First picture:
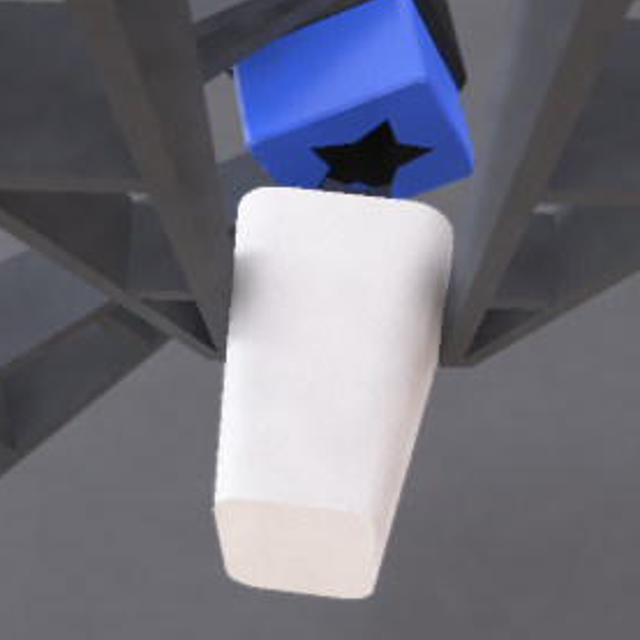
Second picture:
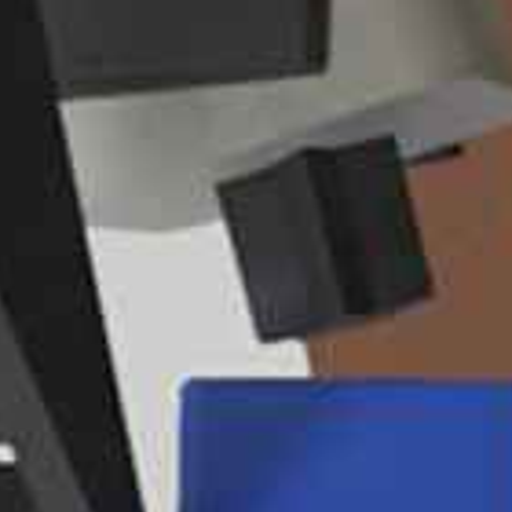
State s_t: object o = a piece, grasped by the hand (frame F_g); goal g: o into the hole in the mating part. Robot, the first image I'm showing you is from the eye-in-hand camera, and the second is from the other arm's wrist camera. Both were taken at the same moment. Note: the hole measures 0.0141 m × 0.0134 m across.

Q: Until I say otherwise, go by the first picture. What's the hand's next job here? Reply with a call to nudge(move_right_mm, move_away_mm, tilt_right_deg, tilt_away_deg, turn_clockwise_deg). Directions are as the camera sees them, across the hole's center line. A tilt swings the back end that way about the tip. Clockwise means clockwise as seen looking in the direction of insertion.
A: nudge(2.0, 0.2, 17, 13, -21)
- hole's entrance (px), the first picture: [367, 161]
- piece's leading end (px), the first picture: [358, 210]
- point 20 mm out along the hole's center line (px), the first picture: [404, 328]
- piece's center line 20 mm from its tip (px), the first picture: [330, 366]
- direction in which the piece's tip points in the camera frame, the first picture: [0.14, -0.86, 0.50]
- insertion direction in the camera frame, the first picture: [-0.19, -0.92, 0.33]
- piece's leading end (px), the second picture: [347, 325]
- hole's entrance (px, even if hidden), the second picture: [356, 425]
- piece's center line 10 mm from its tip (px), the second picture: [304, 160]
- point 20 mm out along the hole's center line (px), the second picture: [361, 113]
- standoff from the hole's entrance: 6 mm
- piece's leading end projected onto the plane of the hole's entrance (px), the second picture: [346, 416]
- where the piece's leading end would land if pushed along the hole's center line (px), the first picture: [348, 164]
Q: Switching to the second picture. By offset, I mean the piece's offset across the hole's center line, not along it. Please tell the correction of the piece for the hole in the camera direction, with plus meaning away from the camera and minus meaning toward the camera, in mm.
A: +2 mm
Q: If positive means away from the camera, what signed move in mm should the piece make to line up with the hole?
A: +2 mm
